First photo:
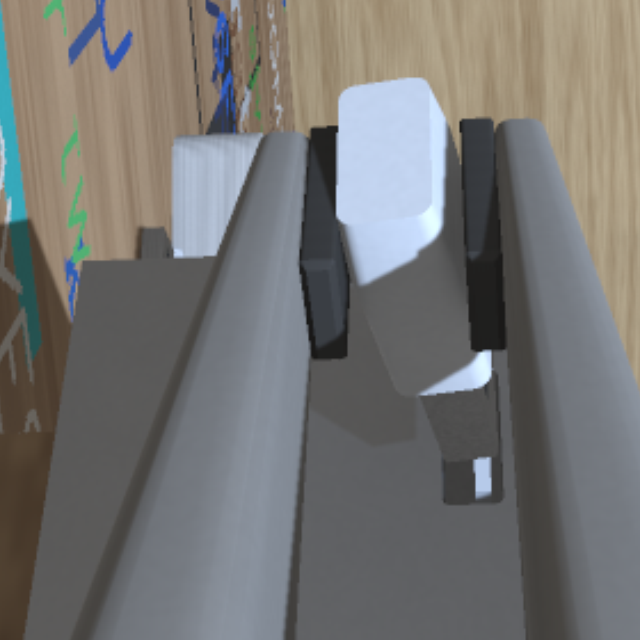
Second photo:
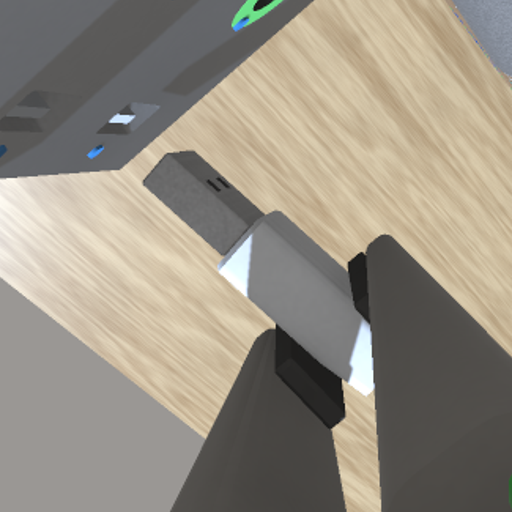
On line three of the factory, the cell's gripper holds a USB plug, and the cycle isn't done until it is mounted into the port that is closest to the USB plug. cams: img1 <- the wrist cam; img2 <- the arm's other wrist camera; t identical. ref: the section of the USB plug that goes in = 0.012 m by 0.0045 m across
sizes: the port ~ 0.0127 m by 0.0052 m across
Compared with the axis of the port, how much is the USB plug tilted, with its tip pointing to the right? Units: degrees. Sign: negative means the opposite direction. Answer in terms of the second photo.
-9
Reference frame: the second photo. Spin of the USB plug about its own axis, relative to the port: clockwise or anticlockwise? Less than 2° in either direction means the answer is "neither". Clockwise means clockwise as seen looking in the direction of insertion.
neither
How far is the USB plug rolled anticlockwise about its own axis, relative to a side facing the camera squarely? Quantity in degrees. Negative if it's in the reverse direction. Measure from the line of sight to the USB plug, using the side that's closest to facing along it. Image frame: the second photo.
11
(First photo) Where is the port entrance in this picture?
(470, 435)
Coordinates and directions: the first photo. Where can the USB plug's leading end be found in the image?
(469, 396)
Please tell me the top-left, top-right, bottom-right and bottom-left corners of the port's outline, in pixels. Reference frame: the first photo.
(439, 372), (498, 370), (504, 503), (442, 505)
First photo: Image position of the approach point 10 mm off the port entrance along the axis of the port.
(467, 376)
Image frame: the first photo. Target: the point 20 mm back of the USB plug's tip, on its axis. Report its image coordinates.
(422, 259)
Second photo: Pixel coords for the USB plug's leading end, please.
(167, 165)
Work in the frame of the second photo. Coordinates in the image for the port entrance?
(129, 119)
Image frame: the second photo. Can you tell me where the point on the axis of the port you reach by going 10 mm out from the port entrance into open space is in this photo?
(186, 188)
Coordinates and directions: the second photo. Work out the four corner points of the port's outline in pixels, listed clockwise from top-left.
(94, 133), (130, 102), (162, 105), (129, 134)
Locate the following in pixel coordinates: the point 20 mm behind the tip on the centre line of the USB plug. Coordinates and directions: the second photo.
(300, 284)
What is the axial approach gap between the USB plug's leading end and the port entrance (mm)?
6.6 mm
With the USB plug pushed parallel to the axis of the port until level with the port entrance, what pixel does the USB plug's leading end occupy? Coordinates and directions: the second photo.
(130, 119)
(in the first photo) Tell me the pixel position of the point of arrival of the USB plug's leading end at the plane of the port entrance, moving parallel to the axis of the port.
(471, 434)
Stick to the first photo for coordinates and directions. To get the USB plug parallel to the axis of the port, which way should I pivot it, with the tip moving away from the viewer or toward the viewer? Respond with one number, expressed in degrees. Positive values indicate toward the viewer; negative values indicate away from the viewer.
-1
